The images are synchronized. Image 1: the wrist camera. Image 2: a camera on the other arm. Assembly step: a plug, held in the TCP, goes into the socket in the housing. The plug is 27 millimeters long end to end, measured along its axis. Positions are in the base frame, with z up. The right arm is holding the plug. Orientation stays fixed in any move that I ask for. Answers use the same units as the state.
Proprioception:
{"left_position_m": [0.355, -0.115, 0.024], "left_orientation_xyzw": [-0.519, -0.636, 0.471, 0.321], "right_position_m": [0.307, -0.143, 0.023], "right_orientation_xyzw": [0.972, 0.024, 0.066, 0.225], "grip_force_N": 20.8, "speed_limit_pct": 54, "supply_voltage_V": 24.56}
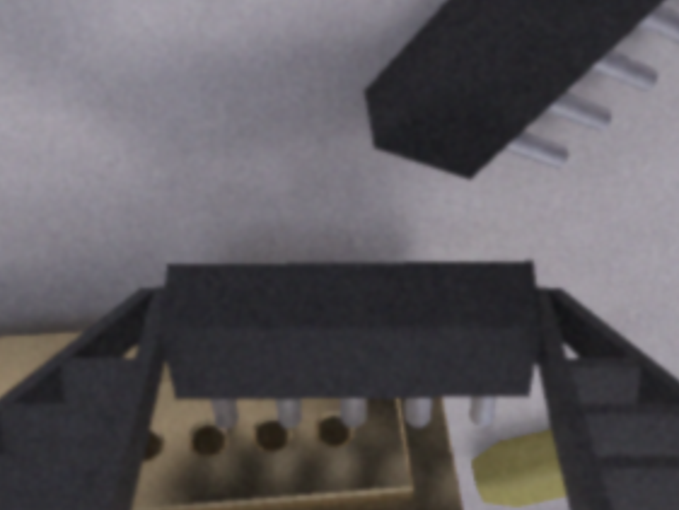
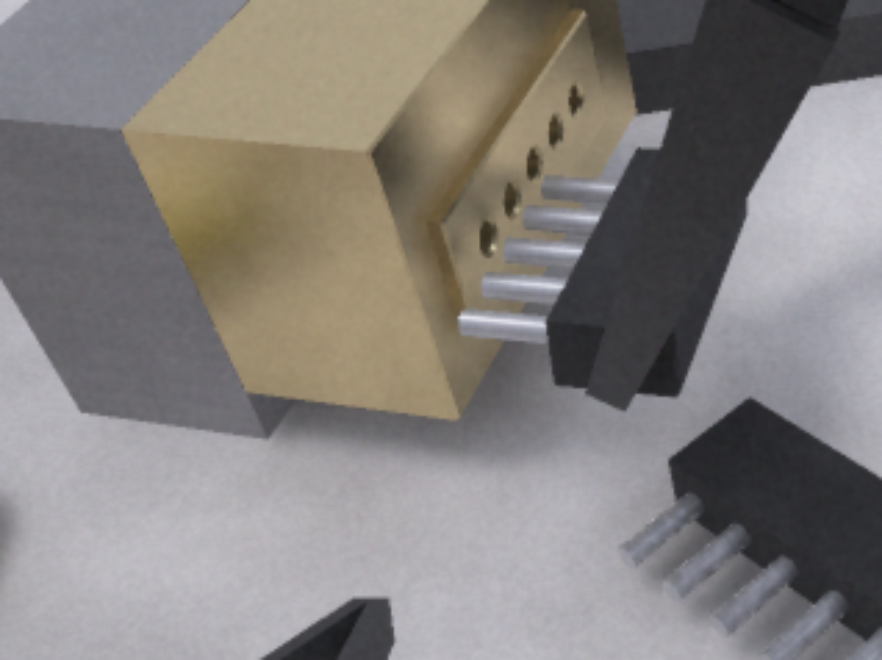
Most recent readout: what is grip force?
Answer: 20.8 N

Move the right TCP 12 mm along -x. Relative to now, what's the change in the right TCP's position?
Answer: [-0.012, 0.000, 0.000]
